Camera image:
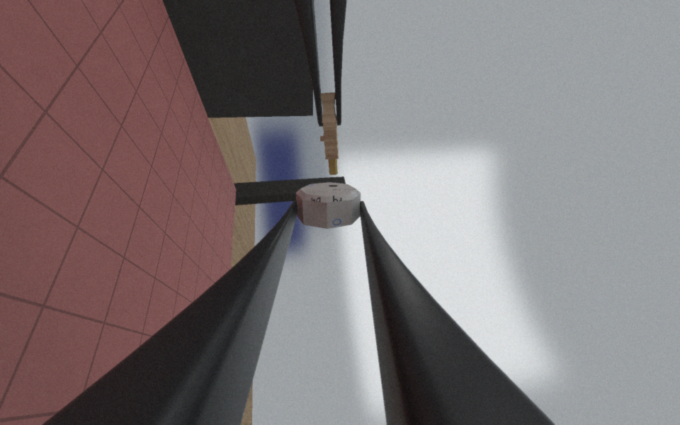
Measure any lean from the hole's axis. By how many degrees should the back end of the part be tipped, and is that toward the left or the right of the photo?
3°, toward the right.
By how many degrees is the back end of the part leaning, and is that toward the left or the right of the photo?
3°, toward the left.
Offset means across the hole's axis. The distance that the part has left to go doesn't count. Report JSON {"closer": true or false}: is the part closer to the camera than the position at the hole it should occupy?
{"closer": true}
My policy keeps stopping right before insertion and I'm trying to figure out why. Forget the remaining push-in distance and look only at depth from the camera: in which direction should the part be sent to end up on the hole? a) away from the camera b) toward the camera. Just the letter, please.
a
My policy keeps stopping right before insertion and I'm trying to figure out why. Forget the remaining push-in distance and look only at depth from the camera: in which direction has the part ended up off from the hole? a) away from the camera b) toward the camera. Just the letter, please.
b
